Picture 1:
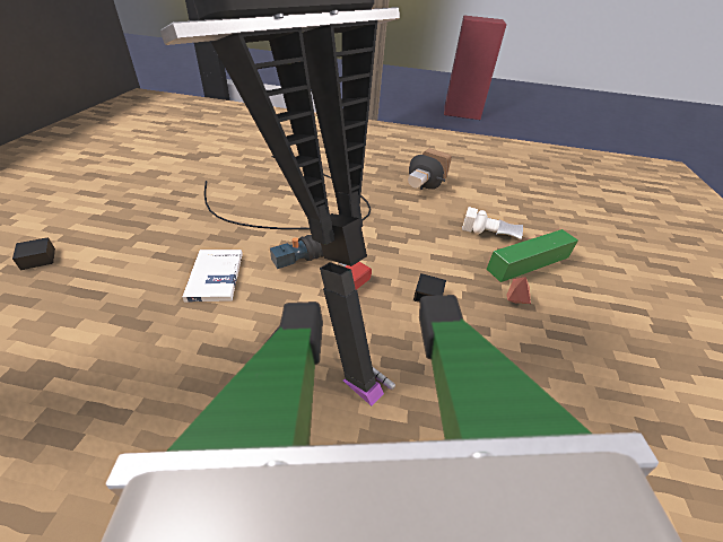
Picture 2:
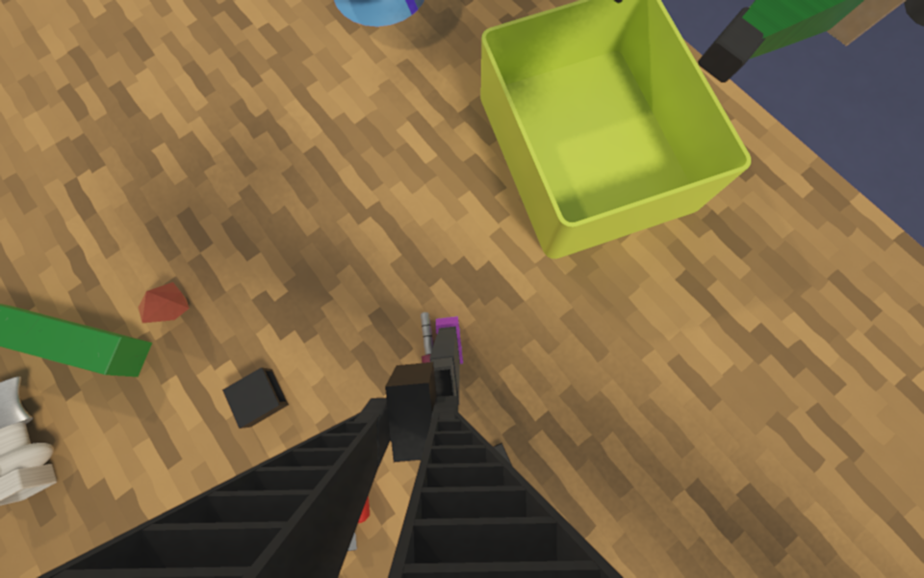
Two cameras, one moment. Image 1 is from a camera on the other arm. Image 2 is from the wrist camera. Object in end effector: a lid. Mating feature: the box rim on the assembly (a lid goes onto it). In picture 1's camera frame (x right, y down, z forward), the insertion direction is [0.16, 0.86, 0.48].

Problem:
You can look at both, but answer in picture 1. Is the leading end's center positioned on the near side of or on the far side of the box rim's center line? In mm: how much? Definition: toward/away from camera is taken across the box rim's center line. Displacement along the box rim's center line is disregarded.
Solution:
5.8 mm to the far side
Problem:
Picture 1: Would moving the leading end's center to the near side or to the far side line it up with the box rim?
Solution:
near side
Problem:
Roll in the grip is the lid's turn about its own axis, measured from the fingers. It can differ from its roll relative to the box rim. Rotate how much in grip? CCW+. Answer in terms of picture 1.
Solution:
-4.0°
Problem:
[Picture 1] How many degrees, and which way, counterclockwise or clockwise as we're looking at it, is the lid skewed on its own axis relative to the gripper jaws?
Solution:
4.0 degrees counterclockwise
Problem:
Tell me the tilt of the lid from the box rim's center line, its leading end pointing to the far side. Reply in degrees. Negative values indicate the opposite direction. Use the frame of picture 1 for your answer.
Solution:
-1.4
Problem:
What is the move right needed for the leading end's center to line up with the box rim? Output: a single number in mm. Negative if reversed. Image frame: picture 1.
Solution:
-8.7
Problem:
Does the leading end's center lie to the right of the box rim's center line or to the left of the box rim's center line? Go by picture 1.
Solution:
right
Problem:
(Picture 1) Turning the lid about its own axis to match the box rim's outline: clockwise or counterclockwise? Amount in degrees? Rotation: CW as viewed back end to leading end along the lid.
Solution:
1.2° counterclockwise
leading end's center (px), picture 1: (345, 257)
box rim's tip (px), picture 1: (335, 268)
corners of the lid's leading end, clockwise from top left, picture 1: (324, 258), (340, 249), (367, 256), (351, 266)
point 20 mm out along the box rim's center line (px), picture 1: (329, 242)
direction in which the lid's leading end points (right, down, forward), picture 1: [0.19, 0.87, 0.46]
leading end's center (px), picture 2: (418, 395)
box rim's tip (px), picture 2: (443, 392)
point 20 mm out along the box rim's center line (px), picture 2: (441, 407)
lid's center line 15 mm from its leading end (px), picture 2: (414, 408)
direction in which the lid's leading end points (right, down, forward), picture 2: [-0.01, -0.09, 1.00]
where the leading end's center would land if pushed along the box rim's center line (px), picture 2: (419, 393)
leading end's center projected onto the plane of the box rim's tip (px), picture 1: (346, 262)
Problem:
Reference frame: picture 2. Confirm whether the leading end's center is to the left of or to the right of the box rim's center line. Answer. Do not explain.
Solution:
left
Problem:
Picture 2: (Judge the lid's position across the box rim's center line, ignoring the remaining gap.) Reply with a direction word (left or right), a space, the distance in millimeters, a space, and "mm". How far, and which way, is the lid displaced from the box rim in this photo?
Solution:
left 10.1 mm
